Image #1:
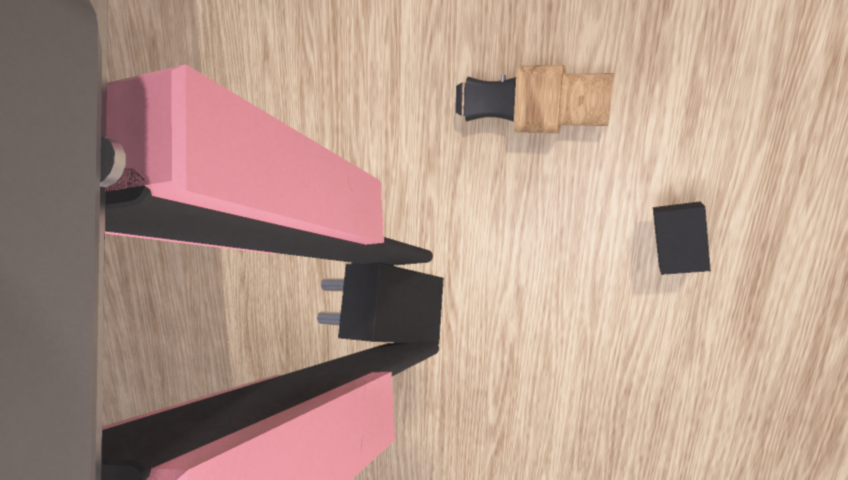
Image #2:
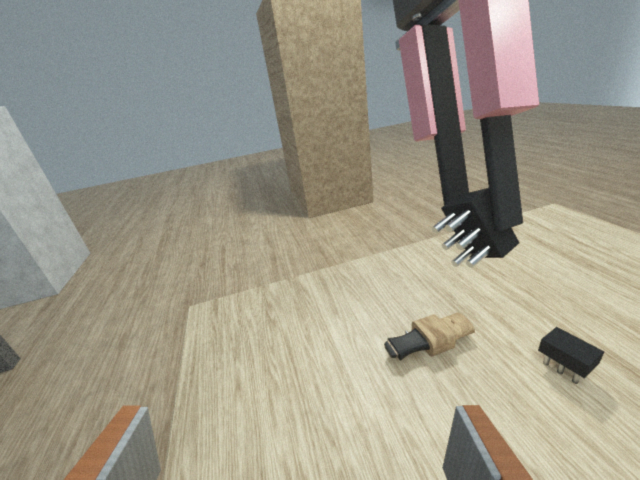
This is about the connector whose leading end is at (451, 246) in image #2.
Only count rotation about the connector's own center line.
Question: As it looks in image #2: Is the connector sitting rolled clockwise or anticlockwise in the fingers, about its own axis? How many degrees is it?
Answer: 8° anticlockwise
